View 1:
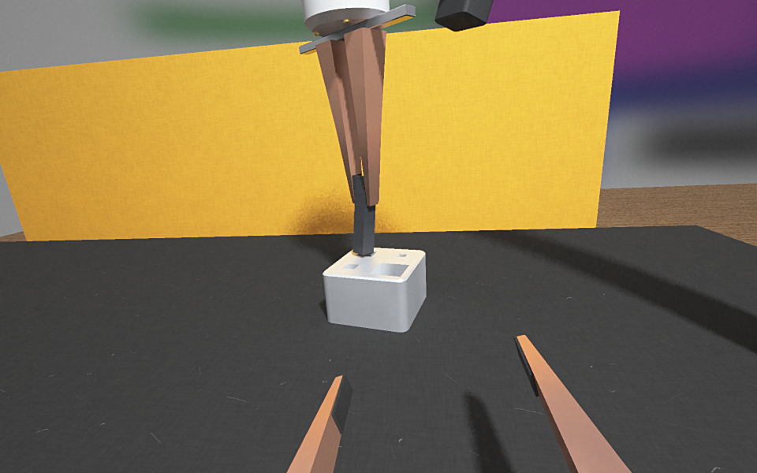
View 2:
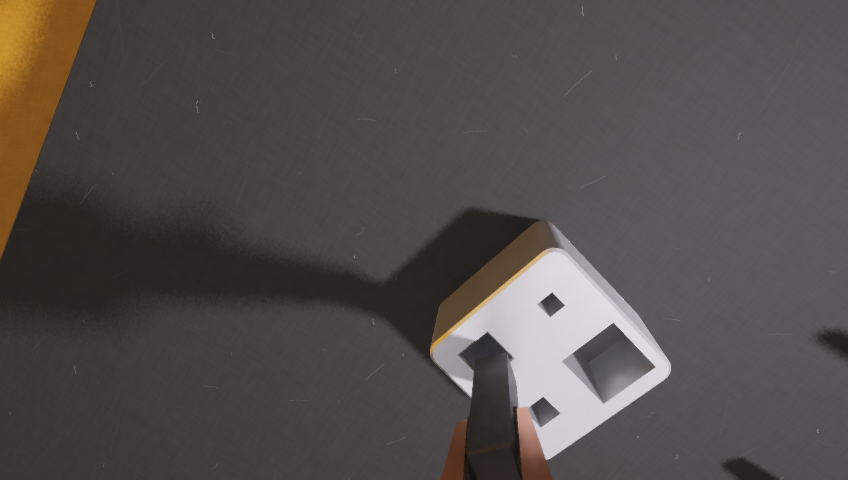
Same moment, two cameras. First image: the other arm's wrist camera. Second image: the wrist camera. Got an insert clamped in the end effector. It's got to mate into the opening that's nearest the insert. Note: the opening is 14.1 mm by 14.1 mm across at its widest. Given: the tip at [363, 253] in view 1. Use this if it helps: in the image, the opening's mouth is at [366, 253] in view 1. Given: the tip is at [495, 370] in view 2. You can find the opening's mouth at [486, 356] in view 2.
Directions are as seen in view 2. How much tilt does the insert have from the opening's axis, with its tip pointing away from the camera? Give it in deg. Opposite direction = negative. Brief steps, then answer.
If it were straight, the insert would be seen about 30° from end-on
It's seen about 23° from end-on
Its tail end leans 30 - 23 = 7° towards the camera, so its tip points away from the camera
Answer: 7

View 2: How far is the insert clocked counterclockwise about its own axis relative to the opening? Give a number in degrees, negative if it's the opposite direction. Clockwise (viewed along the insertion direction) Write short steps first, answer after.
Across its tip, its midline runs from [481, 373] to [509, 366]
Matched to the opening, that would run from [485, 378] to [506, 361]
So it's rolled about 26° clockwise
Answer: -26

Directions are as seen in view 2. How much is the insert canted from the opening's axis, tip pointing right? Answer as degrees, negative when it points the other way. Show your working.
Tip at [495, 370]
50 mm back along its center line: [495, 440]
If it were straight, that would be at [498, 460]
The difference has a component of 2.7 px left
At about 3.53 px/mm, that's 2.7 / 3.53 = 0.8 mm
Its tail end leans asin(0.8 / 50) = 1° that way, so its tip points right
Answer: 1

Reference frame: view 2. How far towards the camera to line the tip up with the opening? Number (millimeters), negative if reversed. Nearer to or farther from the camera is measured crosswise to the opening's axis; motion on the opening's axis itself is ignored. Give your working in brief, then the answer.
View 2: tip at [495, 370], opening at [486, 356]
View 1: tip at [363, 253], opening at [366, 253]
Let g be the gap along the axis, d the offset away from view 2's camera, and s the offset to the right in view 2
s ≈ 3.5 mm
In view 2 it looks 4.9 mm out along the axis: 0.48 g + 0.88 d - 0.02 s = 4.9
In view 1 it looks 0.3 mm out along the axis: 0.95 g - 0.14 d - 0.29 s = 0.3
Solving: g = 2.1 mm, d = 4.5 mm
Answer: 4.5
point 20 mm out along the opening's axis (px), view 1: [364, 230]
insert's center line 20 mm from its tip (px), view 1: [364, 229]
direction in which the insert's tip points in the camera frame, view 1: [-0.05, 0.98, 0.20]
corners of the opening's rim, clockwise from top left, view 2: [459, 354], [487, 332], [512, 358], [485, 379]
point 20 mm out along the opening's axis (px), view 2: [486, 385]
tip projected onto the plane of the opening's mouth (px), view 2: [495, 367]
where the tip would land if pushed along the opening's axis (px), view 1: [363, 255]
